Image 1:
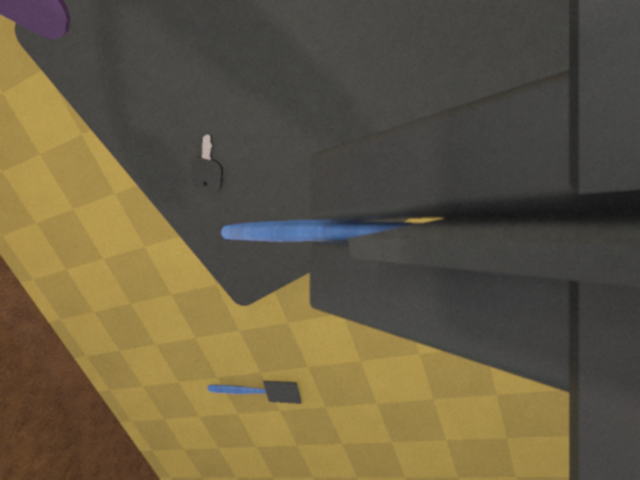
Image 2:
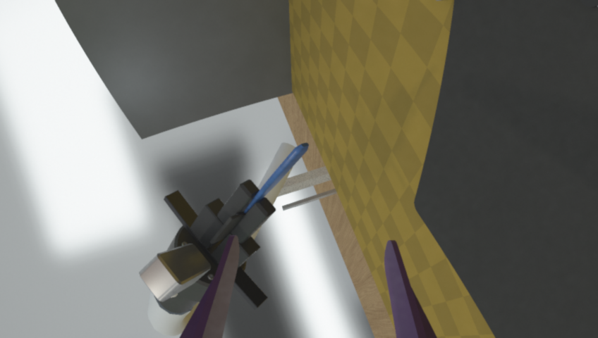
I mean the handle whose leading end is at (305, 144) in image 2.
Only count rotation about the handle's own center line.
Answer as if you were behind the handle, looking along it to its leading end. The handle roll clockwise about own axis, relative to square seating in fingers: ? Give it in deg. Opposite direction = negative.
-8
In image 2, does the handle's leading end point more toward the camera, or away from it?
Toward
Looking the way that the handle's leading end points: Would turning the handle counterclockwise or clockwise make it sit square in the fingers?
Clockwise
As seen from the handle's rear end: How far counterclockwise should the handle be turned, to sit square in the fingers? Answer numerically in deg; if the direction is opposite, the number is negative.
-8
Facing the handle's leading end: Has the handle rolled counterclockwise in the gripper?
No
